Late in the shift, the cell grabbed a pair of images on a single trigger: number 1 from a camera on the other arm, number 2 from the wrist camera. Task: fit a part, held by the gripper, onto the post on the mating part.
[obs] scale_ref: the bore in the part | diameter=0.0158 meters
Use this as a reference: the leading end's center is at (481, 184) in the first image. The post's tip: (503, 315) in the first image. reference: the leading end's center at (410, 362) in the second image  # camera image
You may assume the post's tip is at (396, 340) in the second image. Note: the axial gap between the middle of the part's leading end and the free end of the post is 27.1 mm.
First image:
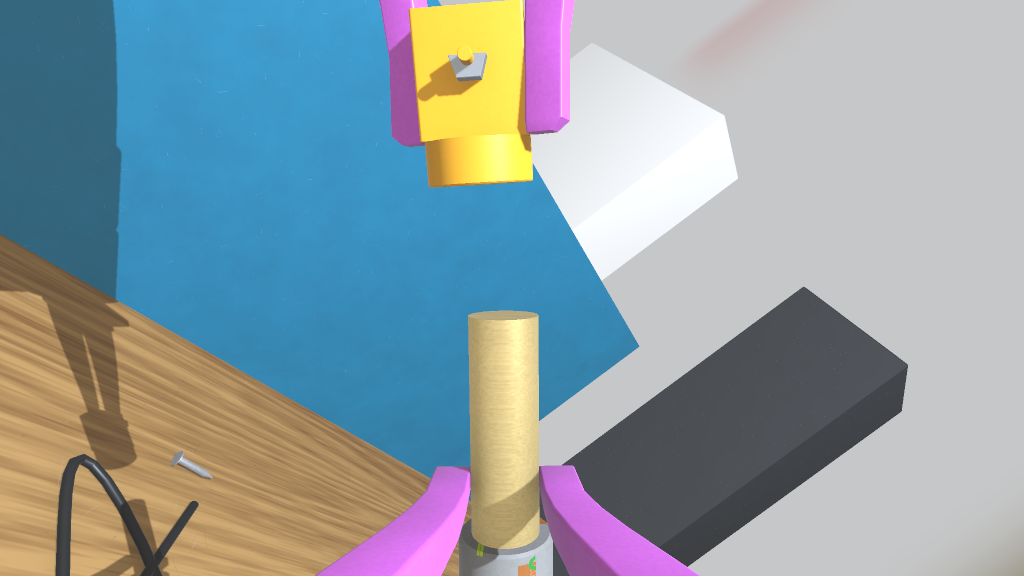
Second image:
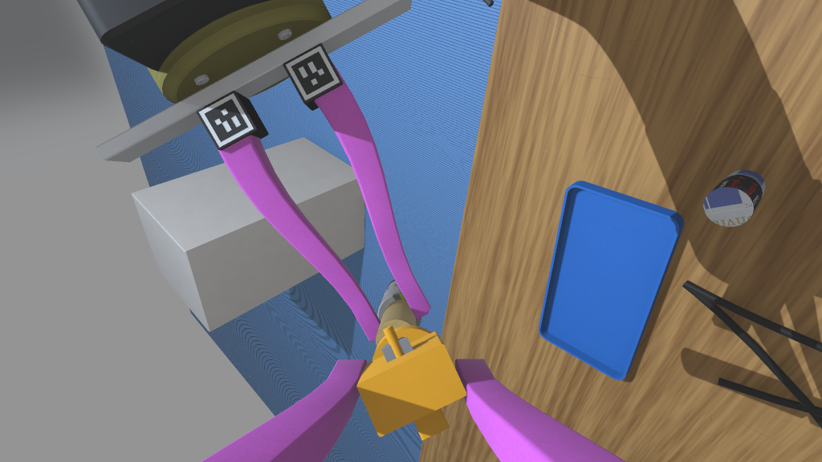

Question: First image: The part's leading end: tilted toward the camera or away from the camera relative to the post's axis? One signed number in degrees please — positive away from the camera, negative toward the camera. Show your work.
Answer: If it were straight, the part would be seen about 95° from end-on
It's seen about 91° from end-on
Its rear end leans 95 - 91 = 4° toward the camera, so its leading end points away from the camera
So: 4
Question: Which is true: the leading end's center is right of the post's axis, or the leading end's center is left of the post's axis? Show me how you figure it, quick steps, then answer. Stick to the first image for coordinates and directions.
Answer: Leading end at (481, 184), post at (503, 315)
Gap along the axis ≈ 27.1 mm
Pushed straight on, it lands at (483, 313)
Its miss has a component of 20.2 px left
Scale that way ≈ 4.77 px/mm
Offset = 20.2 / 4.77 = 4.2 mm
So: left
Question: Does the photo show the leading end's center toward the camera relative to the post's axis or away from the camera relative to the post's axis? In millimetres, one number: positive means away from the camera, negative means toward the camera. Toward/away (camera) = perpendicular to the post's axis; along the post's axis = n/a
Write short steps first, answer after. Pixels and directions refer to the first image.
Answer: The first image: leading end at (481, 184), post at (503, 315)
The second image: leading end at (410, 362), post at (396, 340)
Let g be the gap along the axis, d the offset away from the first image's camera, and s the offset to the right in the first image
s ≈ -4.2 mm
In the first image it looks 27.1 mm out along the axis: 0.99 g + 0.14 d = 27.1
In the second image it looks 5.8 mm out along the axis: 0.23 g + 0.78 d + 0.58 s = 5.8
Solving: g = 27.0 mm, d = 2.6 mm
So: 2.6
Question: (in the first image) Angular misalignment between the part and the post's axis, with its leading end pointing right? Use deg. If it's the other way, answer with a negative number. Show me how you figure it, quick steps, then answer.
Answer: Leading end at (481, 184)
30 mm back along its center line: (470, 30)
If it were straight, that would be at (479, 34)
The difference has a component of 8.5 px left
At about 5.01 px/mm, that's 8.5 / 5.01 = 1.7 mm
Its rear end leans asin(1.7 / 30) = 3° that way, so its leading end points right
So: 3
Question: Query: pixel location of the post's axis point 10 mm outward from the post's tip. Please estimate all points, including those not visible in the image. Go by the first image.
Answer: (502, 267)
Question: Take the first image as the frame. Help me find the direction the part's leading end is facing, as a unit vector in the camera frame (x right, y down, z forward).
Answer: [0.06, 0.98, 0.18]
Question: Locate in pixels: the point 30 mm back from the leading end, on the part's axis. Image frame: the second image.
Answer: (411, 386)
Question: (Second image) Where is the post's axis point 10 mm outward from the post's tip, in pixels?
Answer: (395, 347)
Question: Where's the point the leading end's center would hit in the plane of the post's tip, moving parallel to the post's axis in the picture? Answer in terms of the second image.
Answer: (410, 340)
